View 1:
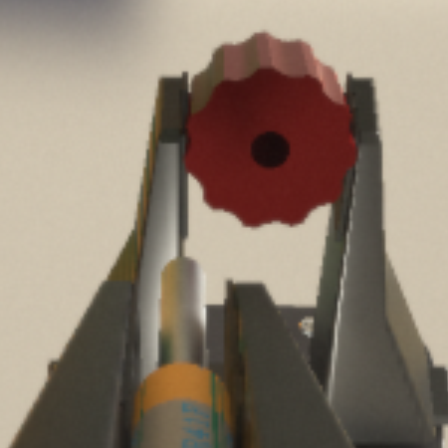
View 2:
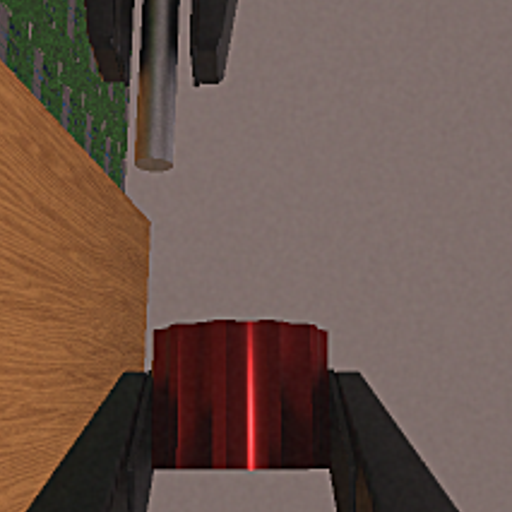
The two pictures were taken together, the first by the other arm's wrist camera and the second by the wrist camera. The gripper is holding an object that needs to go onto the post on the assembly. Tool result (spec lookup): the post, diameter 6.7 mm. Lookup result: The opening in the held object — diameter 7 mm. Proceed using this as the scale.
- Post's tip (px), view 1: (182, 276)
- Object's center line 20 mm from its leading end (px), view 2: (240, 449)
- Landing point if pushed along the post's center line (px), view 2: (242, 190)
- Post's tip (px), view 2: (153, 165)
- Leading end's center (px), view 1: (270, 150)
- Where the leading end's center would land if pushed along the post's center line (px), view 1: (281, 203)
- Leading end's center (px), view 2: (240, 332)
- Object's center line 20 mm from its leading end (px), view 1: (265, 113)
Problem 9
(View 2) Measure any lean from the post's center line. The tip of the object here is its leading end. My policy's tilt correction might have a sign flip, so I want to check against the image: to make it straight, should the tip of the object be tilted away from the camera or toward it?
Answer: The tip should be tilted away from the camera.
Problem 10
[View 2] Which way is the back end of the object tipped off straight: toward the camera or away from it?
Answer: The back end is tipped away from the camera.
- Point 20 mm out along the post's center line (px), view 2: (148, 278)
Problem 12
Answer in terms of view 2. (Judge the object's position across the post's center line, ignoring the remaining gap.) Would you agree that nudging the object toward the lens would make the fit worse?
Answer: No
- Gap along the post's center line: 26.5 mm
